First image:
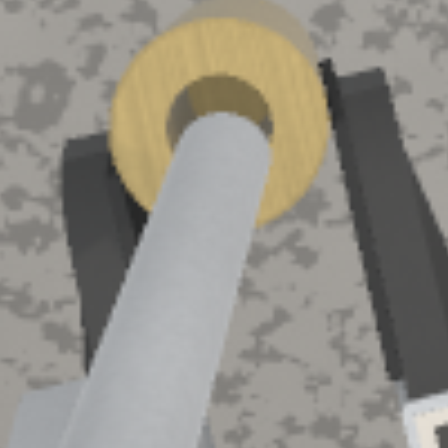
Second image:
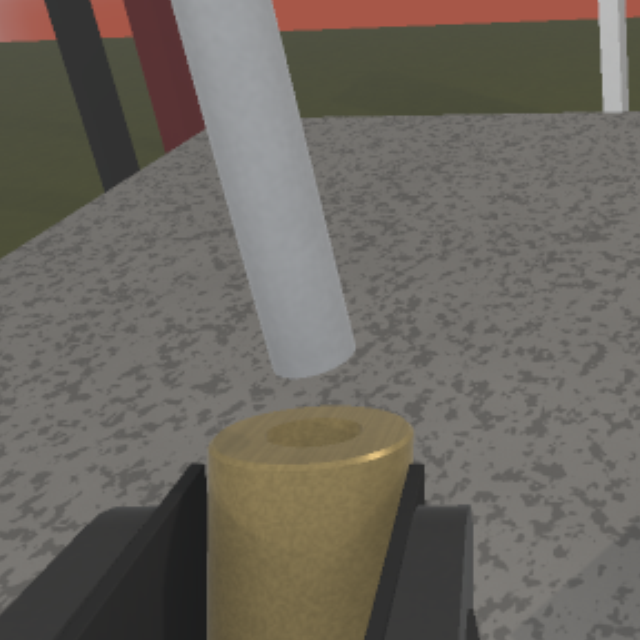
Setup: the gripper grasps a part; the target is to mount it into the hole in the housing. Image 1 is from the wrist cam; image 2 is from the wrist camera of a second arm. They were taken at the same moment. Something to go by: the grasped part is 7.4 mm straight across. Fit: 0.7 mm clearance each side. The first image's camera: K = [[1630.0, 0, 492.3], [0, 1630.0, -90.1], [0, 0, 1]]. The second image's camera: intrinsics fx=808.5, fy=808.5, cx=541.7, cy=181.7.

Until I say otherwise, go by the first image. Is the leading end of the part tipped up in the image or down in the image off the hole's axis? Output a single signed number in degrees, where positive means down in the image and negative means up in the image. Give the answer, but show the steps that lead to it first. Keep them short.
Leading end at [223, 155]
30 mm back along its center line: [153, 373]
If it were straight, that would be at [203, 227]
The difference has a component of 150.5 px down in the image
At about 16.5 px/mm, that's 150.5 / 16.5 = 9.1 mm
Its back end leans asin(9.1 / 30) = 18° that way, so its leading end points up in the image
Answer: -18
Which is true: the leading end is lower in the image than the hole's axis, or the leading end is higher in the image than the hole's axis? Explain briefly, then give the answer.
Leading end at [223, 155], hole at [219, 126]
Gap along the axis ≈ 7.2 mm
Pushed straight in, it lands at [227, 142]
Its miss has a component of 16.2 px down in the image
Scale that way ≈ 12.06 px/mm
Offset = 16.2 / 12.06 = 1.3 mm
Answer: Lower
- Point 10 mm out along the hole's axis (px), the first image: [213, 143]
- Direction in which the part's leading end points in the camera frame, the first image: [-0.01, -0.30, 0.95]
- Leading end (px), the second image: [314, 356]
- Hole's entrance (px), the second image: [314, 431]
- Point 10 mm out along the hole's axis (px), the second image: [315, 323]
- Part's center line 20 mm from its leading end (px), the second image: [259, 143]
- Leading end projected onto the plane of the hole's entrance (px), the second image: [314, 436]
